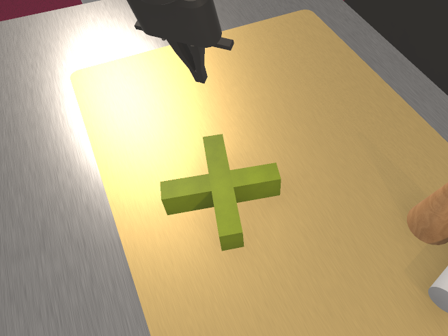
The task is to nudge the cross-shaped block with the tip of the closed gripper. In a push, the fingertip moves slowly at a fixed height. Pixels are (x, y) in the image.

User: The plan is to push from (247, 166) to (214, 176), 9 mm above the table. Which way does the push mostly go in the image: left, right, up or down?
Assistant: left

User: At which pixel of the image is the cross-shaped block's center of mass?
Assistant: (222, 188)

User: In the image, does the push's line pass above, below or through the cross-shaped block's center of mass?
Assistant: Above it

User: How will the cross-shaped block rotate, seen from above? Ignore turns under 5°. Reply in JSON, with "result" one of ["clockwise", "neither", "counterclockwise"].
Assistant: {"result": "counterclockwise"}
